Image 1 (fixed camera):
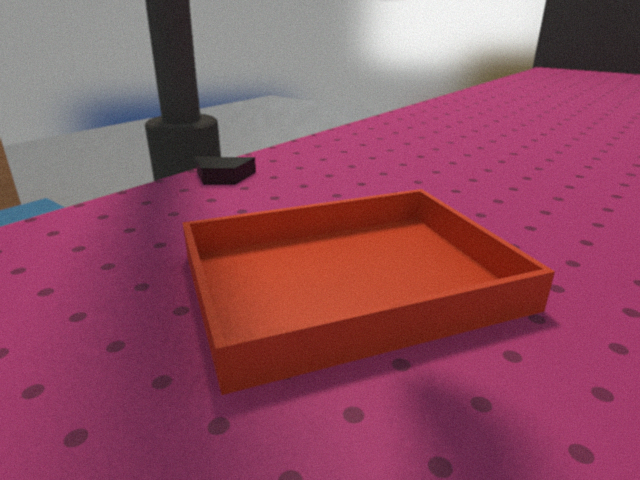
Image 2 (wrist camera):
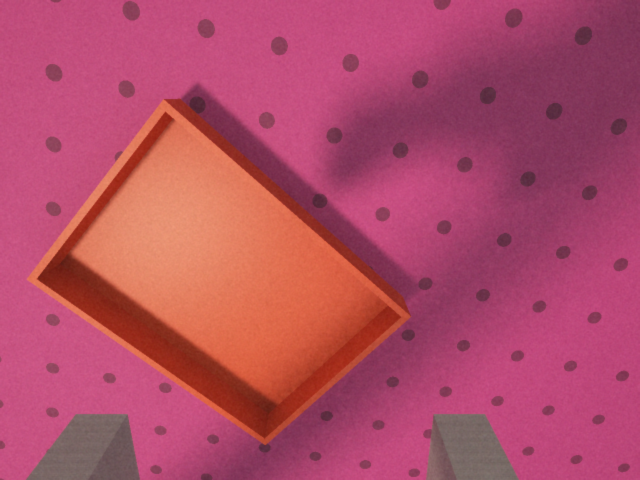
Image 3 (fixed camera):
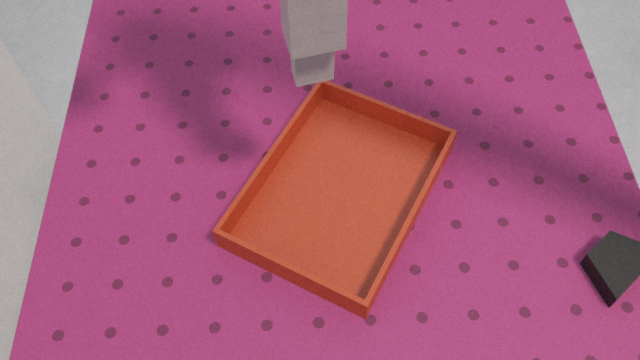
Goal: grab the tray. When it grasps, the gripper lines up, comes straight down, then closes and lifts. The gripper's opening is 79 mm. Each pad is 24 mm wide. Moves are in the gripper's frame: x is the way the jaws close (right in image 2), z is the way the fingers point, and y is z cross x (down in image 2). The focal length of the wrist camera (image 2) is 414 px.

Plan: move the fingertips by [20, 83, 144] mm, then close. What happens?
It's held firmly, and lifts cleanly.

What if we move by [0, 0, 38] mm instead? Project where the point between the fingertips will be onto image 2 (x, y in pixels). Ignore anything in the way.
[291, 362]

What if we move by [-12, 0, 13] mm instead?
[244, 412]
